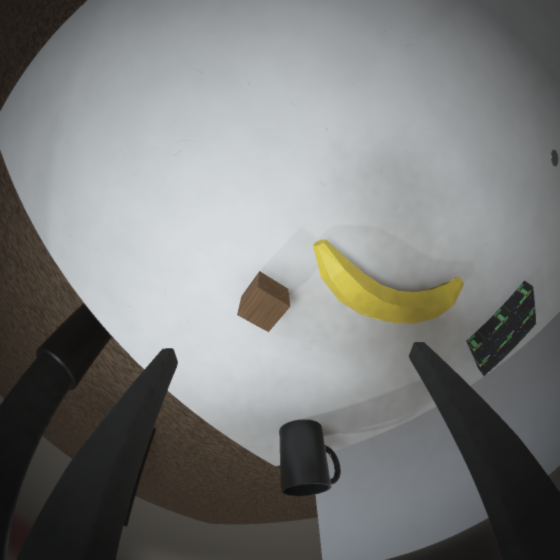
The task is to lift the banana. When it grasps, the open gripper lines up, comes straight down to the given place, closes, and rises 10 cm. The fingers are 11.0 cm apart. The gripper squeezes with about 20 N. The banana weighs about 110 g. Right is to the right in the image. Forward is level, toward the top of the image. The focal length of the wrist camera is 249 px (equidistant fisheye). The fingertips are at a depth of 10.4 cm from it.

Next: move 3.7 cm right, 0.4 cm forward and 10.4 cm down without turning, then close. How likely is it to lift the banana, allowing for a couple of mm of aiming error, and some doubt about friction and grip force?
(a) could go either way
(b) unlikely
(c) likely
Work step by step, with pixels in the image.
Open fingertips: (264, 261) and (393, 262)
Their height above the table: 1.8 cm
Way in: clear.
The fingers overlap it by 0.6 cm from their tips.
They meet a corner or a slope.
That's too steep for friction to hold.
Answer: b
